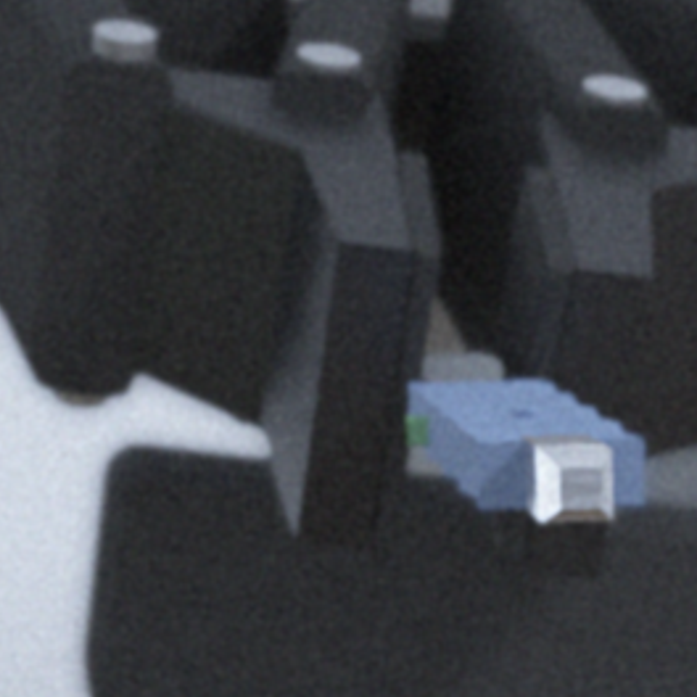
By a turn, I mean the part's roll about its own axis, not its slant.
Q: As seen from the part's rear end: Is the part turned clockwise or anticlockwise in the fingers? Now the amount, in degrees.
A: 8° clockwise
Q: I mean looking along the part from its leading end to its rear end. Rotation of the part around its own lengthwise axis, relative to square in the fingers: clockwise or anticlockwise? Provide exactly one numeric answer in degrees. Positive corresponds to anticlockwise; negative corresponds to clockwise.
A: +8
